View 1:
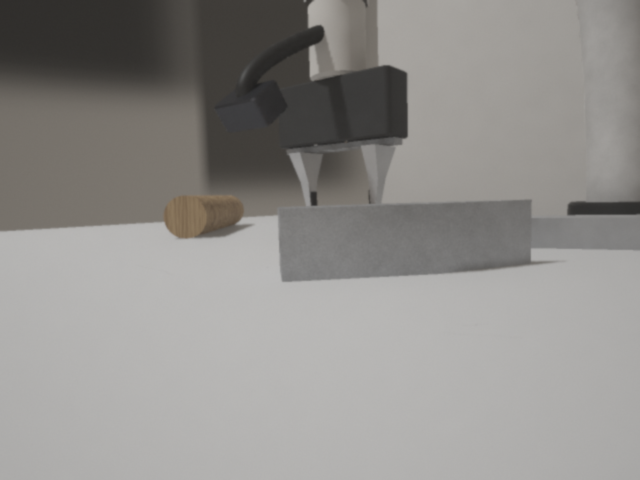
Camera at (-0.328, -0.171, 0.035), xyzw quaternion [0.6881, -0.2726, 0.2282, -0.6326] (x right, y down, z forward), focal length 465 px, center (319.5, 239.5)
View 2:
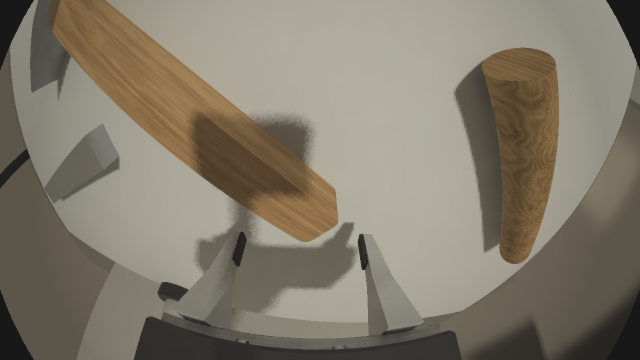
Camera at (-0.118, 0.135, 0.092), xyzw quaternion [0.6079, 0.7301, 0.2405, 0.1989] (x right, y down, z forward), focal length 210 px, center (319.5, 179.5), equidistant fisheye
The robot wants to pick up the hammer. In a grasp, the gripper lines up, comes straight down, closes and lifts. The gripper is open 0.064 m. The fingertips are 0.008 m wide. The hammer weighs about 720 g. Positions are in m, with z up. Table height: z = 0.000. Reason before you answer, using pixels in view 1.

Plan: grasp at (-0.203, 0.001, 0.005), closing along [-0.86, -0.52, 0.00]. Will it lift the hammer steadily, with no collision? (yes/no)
Open fingertips: (246, 273) and (301, 252)
Their height above the table: 0.005 m
Way in: clear.
The fingers overlap it by 0.025 m from their tips.
They meet a corner or a slope.
That's too steep for friction to hold.
Answer: no
